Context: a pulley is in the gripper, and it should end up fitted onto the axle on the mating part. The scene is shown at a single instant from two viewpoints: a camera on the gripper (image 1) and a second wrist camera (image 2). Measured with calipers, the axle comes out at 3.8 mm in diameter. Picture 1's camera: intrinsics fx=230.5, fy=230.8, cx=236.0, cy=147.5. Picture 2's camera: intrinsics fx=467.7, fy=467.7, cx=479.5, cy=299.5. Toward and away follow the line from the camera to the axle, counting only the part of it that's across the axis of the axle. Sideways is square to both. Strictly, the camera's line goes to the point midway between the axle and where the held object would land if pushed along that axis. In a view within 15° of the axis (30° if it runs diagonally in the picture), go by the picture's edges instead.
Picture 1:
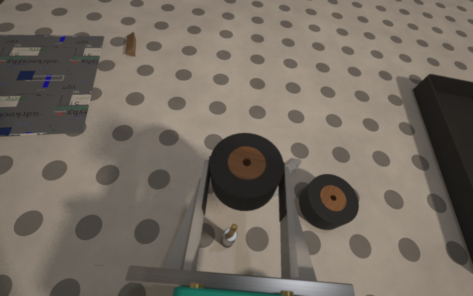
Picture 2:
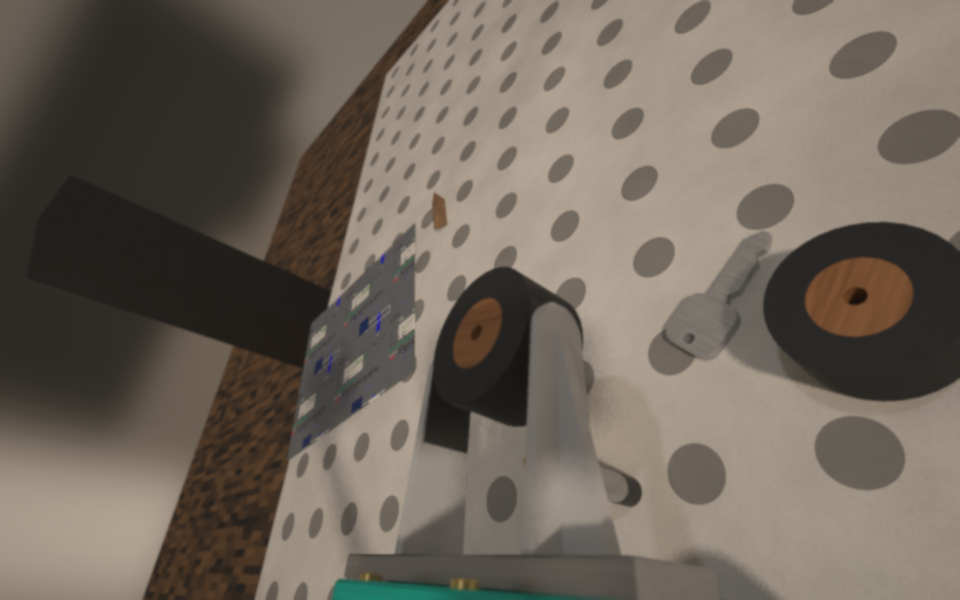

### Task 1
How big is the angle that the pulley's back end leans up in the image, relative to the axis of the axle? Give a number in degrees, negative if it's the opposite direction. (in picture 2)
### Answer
+1.2
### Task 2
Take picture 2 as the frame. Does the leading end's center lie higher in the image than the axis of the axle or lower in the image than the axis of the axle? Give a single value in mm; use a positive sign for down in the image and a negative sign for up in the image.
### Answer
-27
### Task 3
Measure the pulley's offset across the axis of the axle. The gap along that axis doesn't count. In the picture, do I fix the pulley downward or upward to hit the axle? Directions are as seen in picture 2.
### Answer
Fix it downward in the picture.
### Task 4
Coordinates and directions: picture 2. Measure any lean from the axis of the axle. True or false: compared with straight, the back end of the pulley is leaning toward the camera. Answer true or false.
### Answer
false
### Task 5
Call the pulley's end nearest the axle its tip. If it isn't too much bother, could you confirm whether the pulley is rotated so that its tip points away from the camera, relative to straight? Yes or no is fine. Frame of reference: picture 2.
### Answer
No
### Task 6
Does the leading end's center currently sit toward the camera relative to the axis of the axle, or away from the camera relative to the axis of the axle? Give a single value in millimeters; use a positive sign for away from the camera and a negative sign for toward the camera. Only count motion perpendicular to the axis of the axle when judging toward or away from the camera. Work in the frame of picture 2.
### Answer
+10
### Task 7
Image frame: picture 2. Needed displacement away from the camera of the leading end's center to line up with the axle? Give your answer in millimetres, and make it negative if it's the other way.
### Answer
-10
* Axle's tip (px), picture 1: (234, 226)
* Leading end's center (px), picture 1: (243, 179)
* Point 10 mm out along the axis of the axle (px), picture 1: (236, 222)
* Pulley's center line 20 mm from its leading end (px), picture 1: (246, 163)
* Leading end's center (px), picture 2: (531, 359)
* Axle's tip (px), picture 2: (526, 461)
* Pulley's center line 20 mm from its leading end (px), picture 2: (480, 334)
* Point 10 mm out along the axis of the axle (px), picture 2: (500, 453)
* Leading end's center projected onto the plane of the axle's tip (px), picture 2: (535, 361)
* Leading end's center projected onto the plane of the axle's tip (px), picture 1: (243, 180)
